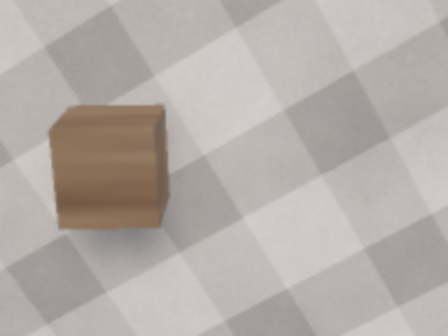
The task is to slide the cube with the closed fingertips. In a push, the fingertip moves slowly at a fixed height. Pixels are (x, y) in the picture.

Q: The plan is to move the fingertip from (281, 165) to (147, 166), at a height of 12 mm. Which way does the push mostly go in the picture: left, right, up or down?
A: left

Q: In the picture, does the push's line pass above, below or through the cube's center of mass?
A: Through it

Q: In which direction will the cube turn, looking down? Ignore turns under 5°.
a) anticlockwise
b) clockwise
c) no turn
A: c
